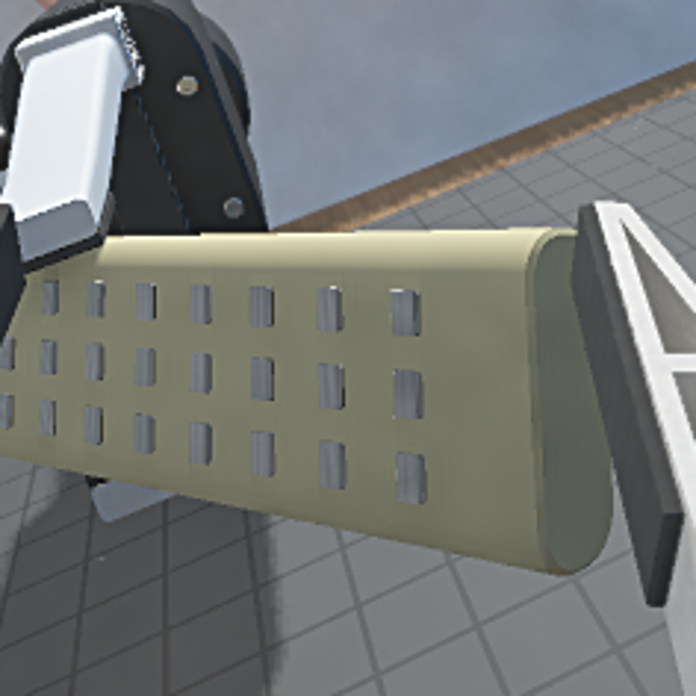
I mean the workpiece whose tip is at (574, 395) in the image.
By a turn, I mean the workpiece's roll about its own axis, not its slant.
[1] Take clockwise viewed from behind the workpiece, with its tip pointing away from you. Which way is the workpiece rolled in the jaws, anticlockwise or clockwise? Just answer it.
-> Anticlockwise
